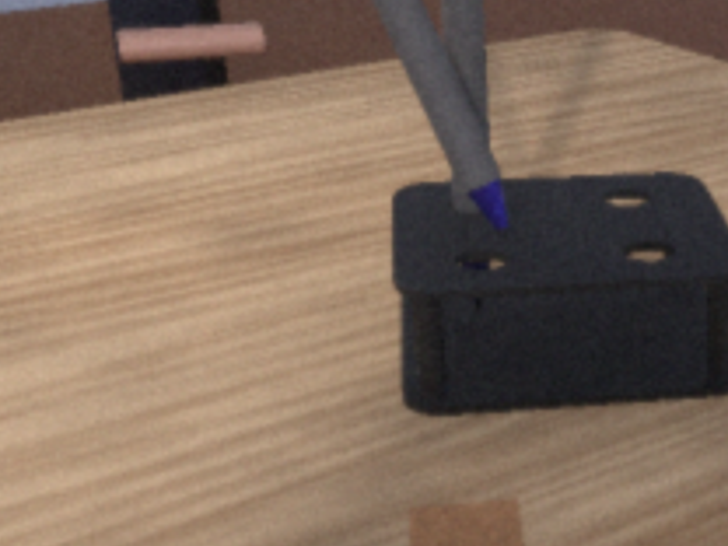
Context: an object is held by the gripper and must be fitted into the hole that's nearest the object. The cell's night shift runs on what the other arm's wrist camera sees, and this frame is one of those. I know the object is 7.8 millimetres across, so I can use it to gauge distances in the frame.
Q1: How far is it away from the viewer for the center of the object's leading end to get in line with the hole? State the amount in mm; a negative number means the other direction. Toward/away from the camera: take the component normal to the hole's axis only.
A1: -2.4

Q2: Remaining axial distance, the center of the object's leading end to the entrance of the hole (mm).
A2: 2.2 mm

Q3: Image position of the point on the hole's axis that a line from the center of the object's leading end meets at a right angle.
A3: (480, 247)

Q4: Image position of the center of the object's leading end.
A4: (509, 242)

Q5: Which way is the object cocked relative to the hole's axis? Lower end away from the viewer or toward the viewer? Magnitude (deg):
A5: 13° toward

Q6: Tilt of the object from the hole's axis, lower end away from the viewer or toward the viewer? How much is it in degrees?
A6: 13° toward

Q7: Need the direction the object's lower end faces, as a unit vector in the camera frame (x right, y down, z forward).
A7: [0.39, 0.89, 0.25]

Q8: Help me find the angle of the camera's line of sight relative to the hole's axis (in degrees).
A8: 69

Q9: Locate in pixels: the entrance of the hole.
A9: (481, 259)

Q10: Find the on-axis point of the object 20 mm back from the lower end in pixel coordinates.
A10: (461, 138)

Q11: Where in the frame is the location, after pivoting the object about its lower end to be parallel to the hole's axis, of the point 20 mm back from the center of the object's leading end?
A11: (504, 133)
